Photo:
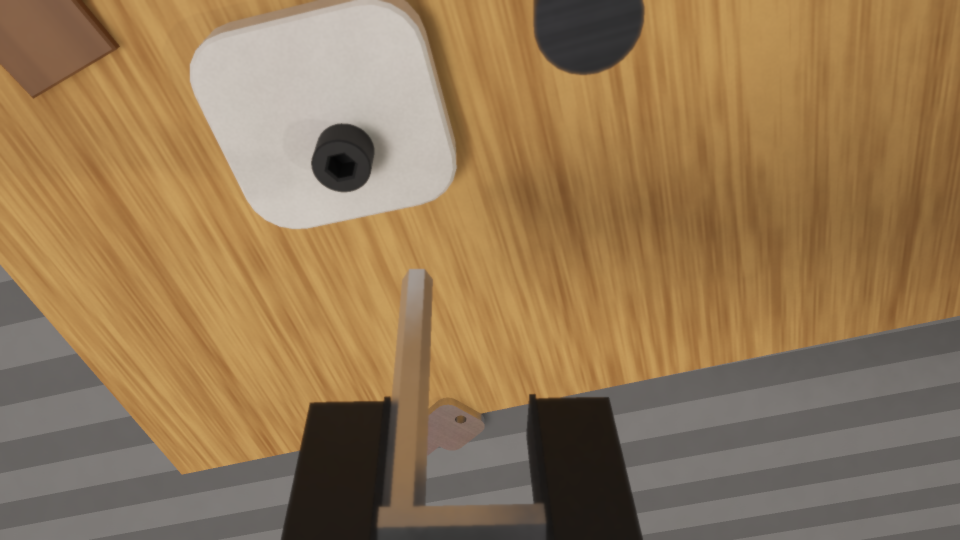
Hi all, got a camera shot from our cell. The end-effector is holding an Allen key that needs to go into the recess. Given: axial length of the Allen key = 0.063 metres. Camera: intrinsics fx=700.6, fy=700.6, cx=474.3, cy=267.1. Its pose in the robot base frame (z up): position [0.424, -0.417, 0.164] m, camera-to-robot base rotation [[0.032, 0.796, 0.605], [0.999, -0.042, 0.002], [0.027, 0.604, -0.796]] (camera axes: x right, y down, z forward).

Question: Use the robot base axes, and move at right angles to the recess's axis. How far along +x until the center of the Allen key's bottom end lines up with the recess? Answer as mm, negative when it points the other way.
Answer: -13

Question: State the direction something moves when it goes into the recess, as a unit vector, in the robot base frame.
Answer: [0.00, 0.00, -1.00]

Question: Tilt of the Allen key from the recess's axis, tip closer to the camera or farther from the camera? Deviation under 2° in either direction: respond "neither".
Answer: neither

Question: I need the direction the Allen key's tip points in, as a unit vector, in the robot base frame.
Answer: [0.00, 0.00, -1.00]

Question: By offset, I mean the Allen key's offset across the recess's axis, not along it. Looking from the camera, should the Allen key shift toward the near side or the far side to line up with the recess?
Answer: Near side

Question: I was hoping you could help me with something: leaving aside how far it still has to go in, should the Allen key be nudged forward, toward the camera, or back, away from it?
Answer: forward

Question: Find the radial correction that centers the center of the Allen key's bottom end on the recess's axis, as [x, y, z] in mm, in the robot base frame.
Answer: [-13.1, -17.8, 0.0]

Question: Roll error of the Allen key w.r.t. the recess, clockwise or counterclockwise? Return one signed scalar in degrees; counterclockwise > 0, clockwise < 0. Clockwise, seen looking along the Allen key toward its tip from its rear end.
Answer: -13

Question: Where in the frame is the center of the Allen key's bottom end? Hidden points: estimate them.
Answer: (417, 278)

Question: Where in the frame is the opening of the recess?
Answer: (341, 167)

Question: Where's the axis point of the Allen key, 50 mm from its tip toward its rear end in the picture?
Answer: (405, 473)

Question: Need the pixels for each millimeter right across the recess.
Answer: 4.4

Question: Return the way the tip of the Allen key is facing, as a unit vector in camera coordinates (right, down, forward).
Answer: [-0.03, -0.60, 0.80]

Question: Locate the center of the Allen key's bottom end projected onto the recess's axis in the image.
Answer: (324, 231)

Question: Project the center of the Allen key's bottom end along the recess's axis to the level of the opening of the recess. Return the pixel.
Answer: (421, 211)
